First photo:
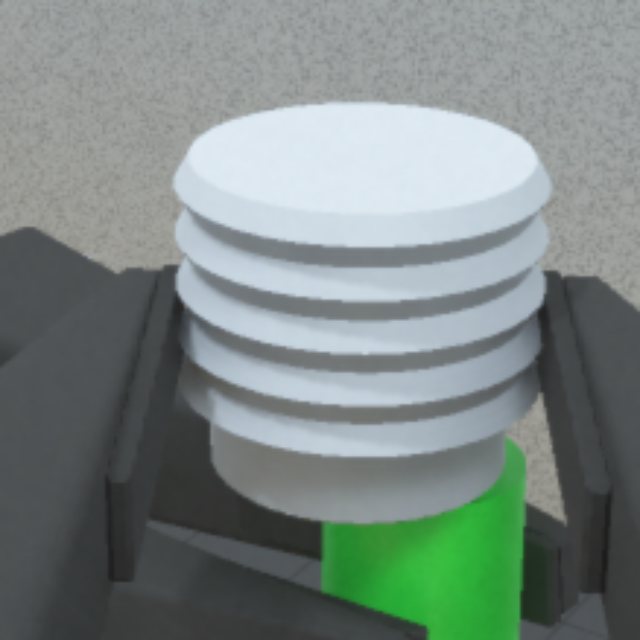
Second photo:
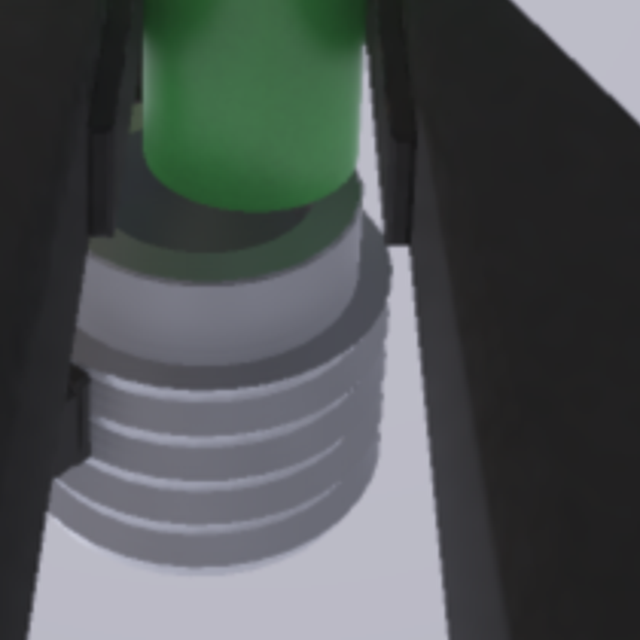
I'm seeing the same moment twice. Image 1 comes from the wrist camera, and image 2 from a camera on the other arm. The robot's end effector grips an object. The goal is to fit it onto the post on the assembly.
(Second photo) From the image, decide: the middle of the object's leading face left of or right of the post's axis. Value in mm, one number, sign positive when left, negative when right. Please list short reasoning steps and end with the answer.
Leading end at [203, 182], post at [251, 147]
Gap along the axis ≈ 0.5 mm
Pushed straight on, it lands at [204, 177]
Its miss has a component of 46.9 px left
Scale that way ≈ 11.84 px/mm
Offset = 46.9 / 11.84 = 4.0 mm
So: +4.0
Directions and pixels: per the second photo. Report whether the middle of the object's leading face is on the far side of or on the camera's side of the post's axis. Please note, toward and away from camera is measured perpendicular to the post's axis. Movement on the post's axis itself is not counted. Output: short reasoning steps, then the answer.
The second photo: leading end at [203, 182], post at [251, 147]
The first photo: leading end at [357, 453], post at [424, 459]
Let g be the gap along the axis, d the offset away from the second photo's camera, and s the offset to the right in the second photo
s ≈ -4.0 mm
In the second photo it looks 3.0 mm out along the axis: 0.83 g - 0.56 d - 0.01 s = 3.0
In the first photo it looks -6.1 mm across the axis (right is positive): 0.8 d + 0.6 s = -6.1
Solving: g = 0.4 mm, d = -4.6 mm
So: Camera's side
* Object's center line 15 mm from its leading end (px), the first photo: [359, 302]
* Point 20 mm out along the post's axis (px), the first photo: [429, 254]
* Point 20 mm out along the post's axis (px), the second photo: [246, 333]
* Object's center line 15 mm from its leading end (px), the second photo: [200, 325]
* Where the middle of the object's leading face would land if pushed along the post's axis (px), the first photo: [357, 458]
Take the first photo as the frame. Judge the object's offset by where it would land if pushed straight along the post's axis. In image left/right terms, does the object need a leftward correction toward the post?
No
